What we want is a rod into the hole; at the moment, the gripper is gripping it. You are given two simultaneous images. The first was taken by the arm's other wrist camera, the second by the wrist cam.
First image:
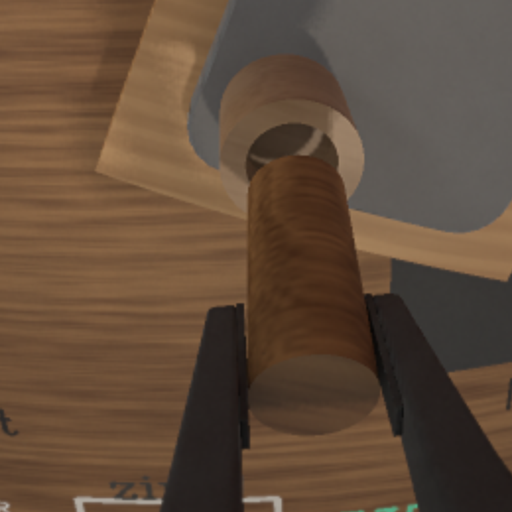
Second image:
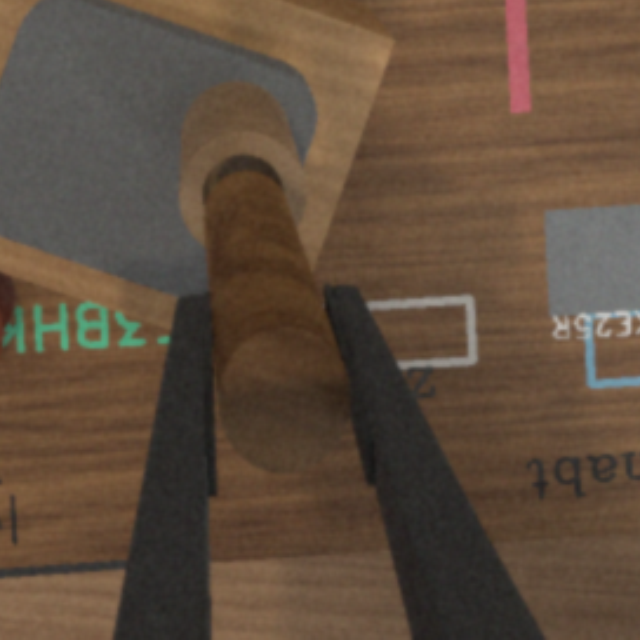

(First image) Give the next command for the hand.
Swing the rod's tail end 2.7° right and 6.6° towards the camera, pivoting on its tip. Move the rod 1.4 mm towards the camera. Then guide it straight in.

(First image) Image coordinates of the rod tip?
[296, 194]

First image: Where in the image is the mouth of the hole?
[292, 164]

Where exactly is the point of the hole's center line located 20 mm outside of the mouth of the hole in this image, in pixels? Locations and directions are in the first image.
[300, 212]

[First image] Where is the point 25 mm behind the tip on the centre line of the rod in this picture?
[303, 278]

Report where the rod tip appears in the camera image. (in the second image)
[246, 216]

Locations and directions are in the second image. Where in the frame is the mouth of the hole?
[243, 195]

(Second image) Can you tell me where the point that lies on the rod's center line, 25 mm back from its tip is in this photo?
[260, 285]

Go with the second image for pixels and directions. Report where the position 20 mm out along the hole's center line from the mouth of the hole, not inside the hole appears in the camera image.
[250, 253]

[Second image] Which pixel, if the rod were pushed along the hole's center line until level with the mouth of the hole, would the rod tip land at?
[242, 189]

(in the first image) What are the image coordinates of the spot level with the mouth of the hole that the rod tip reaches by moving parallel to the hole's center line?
[292, 170]
